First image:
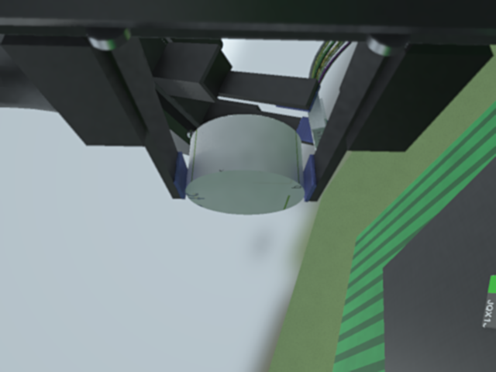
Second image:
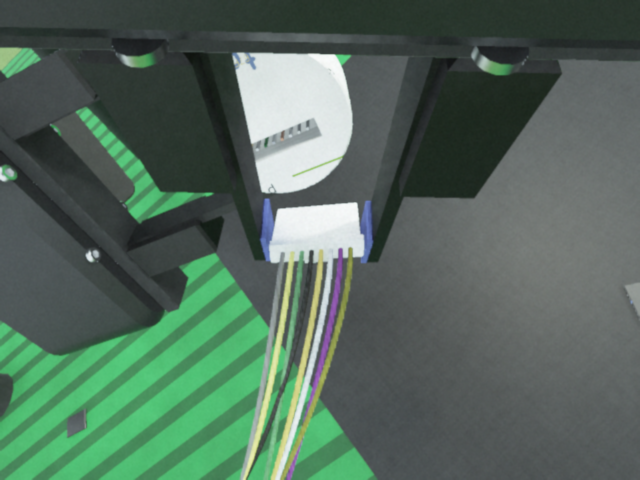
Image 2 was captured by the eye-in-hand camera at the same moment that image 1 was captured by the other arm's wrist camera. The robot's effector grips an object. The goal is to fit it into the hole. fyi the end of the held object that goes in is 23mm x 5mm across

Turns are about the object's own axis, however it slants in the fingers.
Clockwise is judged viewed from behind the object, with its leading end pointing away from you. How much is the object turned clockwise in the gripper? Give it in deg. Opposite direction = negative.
-7.1
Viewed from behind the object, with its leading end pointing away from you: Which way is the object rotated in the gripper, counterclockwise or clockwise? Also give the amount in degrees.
Counterclockwise, 7.1 deg
